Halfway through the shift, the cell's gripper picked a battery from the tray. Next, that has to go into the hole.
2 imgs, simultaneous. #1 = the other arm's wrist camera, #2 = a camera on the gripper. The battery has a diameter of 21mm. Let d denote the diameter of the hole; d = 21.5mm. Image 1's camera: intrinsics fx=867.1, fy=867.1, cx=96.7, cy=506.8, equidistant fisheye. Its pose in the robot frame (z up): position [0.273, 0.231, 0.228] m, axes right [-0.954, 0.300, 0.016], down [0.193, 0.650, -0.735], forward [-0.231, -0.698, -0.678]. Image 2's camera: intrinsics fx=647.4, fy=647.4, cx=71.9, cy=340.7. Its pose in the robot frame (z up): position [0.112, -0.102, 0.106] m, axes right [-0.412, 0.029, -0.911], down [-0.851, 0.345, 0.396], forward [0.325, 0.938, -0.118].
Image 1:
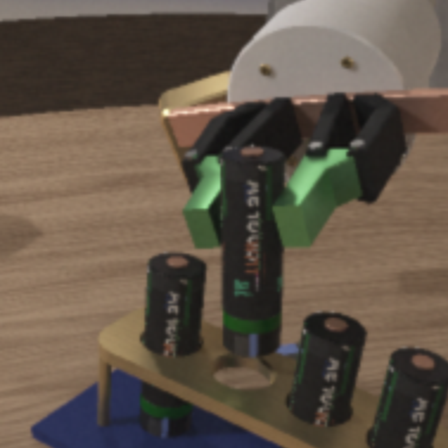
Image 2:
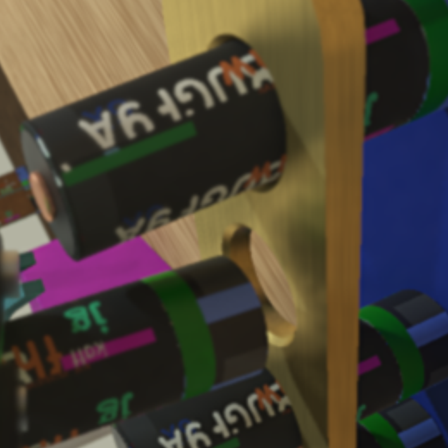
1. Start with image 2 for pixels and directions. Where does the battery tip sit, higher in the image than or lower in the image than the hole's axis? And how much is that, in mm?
lower, 3.2 mm
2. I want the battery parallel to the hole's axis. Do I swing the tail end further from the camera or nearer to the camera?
further
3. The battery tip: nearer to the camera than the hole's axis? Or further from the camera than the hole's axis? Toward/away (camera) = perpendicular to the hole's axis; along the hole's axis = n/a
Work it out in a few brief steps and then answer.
Image 2: tip at (236, 315), hole at (256, 285)
Image 1: tip at (251, 343), hole at (242, 370)
Let g be the gap along the axis, d the offset away from image 2's camera, and s the offset downward in image 2
s ≈ 3.2 mm
In image 2 it looks 4.9 mm out along the axis: 0.92 g + 0.39 d - 0.01 s = 4.9
In image 1 it looks 10.2 mm out along the axis: 0.84 g - 0.53 d + 0.12 s = 10.2
Solving: g = 7.9 mm, d = -6.0 mm
Answer: nearer
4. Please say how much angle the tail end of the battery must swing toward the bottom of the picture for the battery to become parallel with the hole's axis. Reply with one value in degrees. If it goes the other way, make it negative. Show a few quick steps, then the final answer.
Tip at (236, 315)
30 mm back along its center line: (68, 370)
If it were straight, that would be at (73, 387)
The difference has a component of 17.7 px toward the top of the picture
At about 6.21 px/mm, that's 17.7 / 6.21 = 2.9 mm
Its tail end leans asin(2.9 / 30) = 6° that way, so its tip points toward the bottom of the picture
Answer: +6
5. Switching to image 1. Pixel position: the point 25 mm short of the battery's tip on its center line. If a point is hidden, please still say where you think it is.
(252, 279)
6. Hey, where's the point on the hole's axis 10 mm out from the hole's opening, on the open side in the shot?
(246, 347)
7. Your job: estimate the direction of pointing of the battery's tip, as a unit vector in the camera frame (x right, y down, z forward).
[0.08, 0.77, 0.63]
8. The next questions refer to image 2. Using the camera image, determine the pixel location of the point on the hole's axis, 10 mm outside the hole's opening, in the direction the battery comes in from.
(206, 307)
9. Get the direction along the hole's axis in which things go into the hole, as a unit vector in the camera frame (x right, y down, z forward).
[0.91, -0.40, 0.12]
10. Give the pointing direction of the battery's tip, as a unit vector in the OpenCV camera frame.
[0.94, -0.30, 0.17]
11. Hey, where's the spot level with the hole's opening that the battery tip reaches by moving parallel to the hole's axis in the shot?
(277, 296)
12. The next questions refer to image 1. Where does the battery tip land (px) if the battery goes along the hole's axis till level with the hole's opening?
(249, 361)
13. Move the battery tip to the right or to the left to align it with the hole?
left
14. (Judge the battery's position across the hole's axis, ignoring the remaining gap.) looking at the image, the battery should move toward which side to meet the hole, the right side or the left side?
the left side
